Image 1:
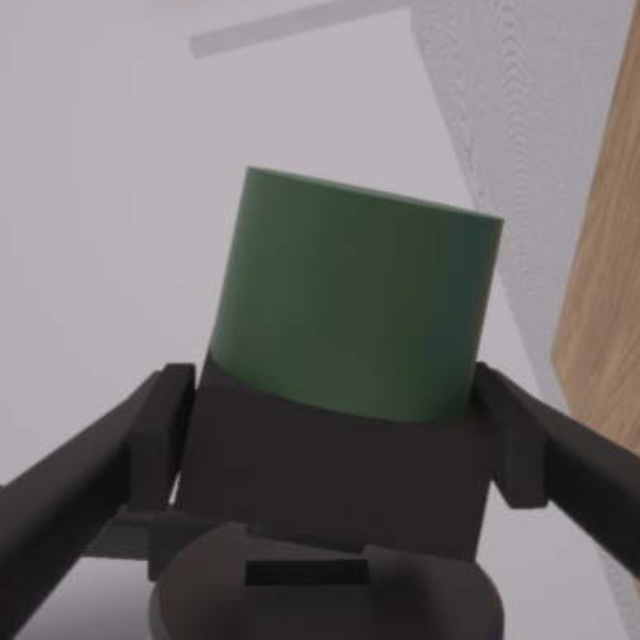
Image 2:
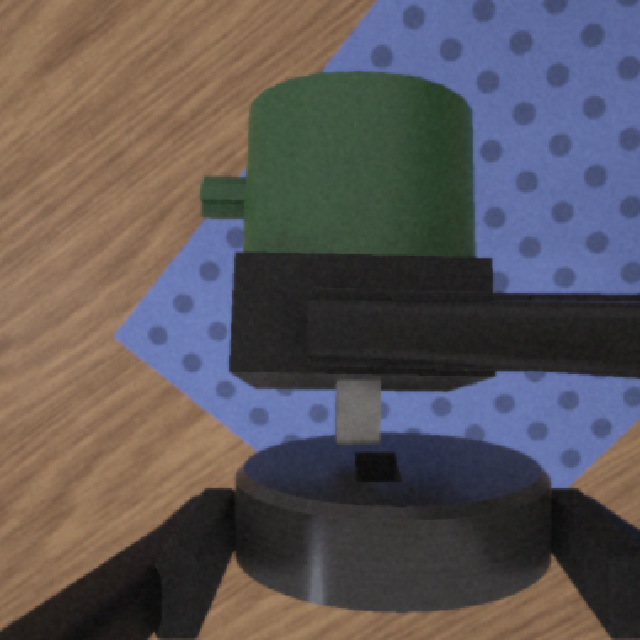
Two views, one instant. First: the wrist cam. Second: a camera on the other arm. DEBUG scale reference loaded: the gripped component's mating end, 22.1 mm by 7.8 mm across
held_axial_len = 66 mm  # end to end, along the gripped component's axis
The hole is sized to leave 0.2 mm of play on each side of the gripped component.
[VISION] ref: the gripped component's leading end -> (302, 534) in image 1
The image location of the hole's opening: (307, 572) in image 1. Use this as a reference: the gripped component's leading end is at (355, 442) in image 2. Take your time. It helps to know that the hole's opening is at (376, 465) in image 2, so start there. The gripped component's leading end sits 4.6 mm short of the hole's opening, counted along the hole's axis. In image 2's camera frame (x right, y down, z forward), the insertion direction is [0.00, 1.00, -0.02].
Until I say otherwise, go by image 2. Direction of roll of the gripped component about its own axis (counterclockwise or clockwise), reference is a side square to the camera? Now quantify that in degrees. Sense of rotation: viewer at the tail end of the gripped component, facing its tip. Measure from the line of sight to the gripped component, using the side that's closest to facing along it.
counterclockwise, 3°
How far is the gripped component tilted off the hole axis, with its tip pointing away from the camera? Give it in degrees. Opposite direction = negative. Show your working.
If it were straight, the gripped component would be seen about 78° from end-on
It's seen about 89° from end-on
Its tail end leans 89 - 78 = 11° away from the camera, so its tip points towards the camera
So: -11
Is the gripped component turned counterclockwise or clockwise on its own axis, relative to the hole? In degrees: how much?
counterclockwise, 2°
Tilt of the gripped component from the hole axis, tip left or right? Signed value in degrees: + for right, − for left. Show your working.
Tip at (355, 442)
50 mm back along its center line: (359, 196)
If it were straight, that would be at (355, 184)
The difference has a component of 2.8 px right
At about 4.97 px/mm, that's 2.8 / 4.97 = 0.6 mm
Its tail end leans asin(0.6 / 50) = 1° that way, so its tip points left
So: -1
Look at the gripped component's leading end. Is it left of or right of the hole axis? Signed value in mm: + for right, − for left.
-4.1
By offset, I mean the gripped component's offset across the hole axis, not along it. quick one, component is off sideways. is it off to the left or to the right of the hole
to the left
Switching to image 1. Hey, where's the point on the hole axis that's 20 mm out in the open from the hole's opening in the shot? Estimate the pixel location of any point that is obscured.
(307, 460)
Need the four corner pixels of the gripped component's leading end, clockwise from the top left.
(247, 515), (354, 534), (360, 555), (247, 535)
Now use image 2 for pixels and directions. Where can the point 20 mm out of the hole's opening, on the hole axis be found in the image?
(376, 362)
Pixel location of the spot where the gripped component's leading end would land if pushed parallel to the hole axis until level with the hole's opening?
(355, 466)
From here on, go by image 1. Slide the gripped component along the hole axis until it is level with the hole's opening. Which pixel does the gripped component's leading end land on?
(302, 559)
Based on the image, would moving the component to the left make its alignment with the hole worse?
Yes
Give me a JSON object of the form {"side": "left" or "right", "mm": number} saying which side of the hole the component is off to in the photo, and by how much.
{"side": "left", "mm": 0.9}
